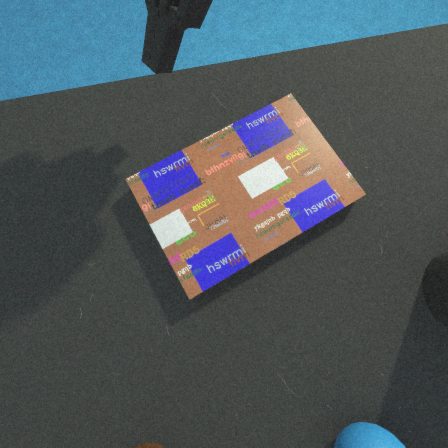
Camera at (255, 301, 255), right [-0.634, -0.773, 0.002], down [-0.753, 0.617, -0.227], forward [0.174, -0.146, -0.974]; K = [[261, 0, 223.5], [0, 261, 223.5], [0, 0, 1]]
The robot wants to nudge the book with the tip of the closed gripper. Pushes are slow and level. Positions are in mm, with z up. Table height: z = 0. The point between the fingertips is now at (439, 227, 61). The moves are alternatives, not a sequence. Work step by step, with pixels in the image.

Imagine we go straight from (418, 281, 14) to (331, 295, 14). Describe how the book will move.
Center of mass: (244, 190)
Path: (137, 145) to (178, 218)
Looking along the push, its line passes 70 mm right of the center of mass.
Pushing on the right turns it counterclockwise.
Answer: It slides, and turns counterclockwise by about 25° (seen from above).

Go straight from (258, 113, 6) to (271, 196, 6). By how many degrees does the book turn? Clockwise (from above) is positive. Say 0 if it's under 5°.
Center of mass: (244, 190)
Path: (361, 165) to (294, 204)
Looking along the push, its line passes 36 mm left of the center of mass.
Pushing on the left turns it clockwise.
Answer: 12

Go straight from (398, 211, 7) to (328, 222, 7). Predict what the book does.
Center of mass: (244, 190)
Path: (204, 124) to (237, 177)
Looking along the push, its line passes 2 mm left of the center of mass.
That leaves almost no lever to turn it.
Answer: It slides along with almost no turn.

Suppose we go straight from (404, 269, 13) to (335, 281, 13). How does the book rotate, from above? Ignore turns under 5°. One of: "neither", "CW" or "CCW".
Center of mass: (244, 190)
Path: (155, 148) to (186, 206)
Looking along the push, its line passes 57 mm right of the center of mass.
Pushing on the right turns it counterclockwise.
Answer: CCW

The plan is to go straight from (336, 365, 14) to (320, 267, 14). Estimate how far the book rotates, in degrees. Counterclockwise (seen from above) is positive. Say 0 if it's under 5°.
Center of mass: (244, 190)
Path: (113, 261) to (207, 208)
Looking along the push, its line passes 1 mm left of the center of mass.
That leaves almost no lever to turn it.
Answer: 0
